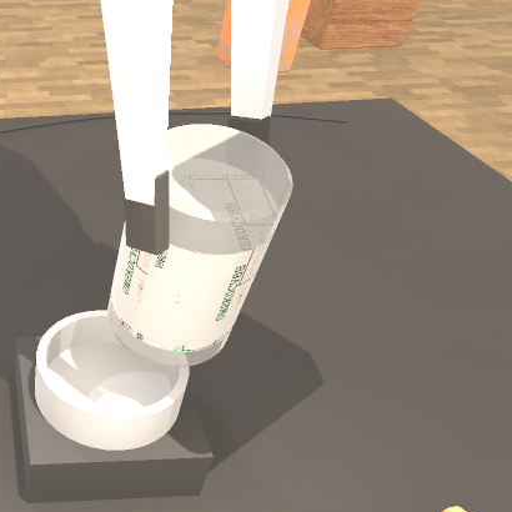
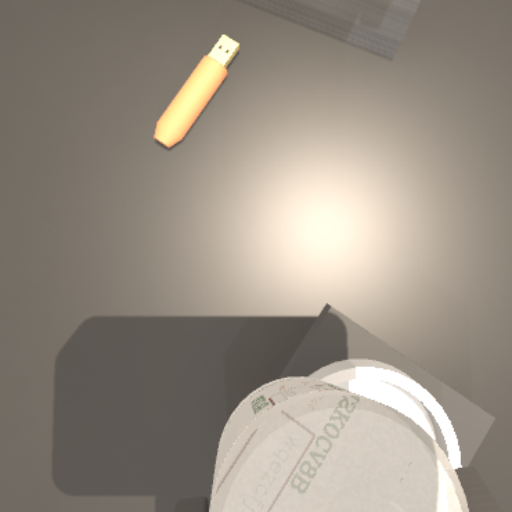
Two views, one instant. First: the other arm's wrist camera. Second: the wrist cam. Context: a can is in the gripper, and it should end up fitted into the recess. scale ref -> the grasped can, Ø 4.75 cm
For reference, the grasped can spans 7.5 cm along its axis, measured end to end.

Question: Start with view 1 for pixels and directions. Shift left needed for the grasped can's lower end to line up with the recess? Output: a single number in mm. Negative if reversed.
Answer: 18

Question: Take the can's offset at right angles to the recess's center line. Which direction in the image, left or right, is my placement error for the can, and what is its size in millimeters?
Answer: Right, 18 mm

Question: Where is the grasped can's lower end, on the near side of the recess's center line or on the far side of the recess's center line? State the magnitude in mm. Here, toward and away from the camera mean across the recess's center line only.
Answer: Far side, 15 mm

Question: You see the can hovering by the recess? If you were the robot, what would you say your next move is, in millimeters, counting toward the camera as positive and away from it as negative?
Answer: +15 mm

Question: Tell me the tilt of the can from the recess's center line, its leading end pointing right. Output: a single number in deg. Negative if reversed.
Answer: -2

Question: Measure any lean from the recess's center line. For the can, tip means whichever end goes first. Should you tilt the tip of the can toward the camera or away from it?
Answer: toward

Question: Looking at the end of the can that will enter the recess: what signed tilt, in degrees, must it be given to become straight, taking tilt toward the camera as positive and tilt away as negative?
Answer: 9°
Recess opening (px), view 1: x=112, y=359
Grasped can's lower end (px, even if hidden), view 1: x=166, y=320
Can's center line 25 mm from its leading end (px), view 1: x=180, y=277
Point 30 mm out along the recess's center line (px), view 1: x=122, y=301
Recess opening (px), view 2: x=367, y=465
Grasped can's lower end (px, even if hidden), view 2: x=296, y=460
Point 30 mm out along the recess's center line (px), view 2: x=382, y=502
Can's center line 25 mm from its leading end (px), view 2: x=307, y=478
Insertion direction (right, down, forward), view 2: [-0.01, 0.17, 0.99]
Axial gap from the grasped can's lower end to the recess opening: 12 mm
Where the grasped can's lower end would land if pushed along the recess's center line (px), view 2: x=296, y=447
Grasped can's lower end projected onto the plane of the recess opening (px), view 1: x=161, y=343

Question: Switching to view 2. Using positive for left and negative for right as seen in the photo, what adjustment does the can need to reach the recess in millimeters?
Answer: -21 mm

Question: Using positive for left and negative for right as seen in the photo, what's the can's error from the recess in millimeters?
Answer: +21 mm
